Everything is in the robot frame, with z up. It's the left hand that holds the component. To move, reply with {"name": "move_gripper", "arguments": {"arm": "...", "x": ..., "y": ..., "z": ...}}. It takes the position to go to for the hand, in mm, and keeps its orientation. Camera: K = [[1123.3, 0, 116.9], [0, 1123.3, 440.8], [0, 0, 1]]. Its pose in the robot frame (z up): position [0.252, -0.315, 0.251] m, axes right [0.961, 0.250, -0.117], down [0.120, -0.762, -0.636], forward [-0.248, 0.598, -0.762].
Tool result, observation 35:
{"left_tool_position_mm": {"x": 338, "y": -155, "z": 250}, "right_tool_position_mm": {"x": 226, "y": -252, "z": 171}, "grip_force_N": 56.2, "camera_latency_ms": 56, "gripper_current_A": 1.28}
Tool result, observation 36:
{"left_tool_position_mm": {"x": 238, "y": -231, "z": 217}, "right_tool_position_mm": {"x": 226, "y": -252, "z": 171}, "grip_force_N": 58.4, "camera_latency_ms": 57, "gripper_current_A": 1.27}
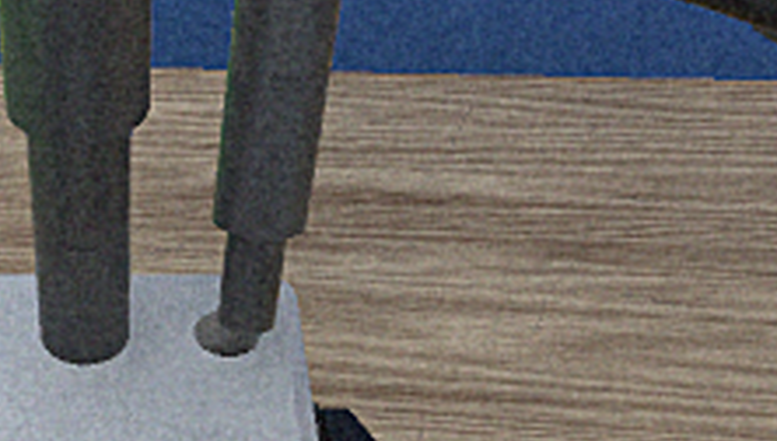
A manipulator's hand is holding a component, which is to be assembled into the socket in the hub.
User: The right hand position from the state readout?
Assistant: {"x": 226, "y": -252, "z": 171}
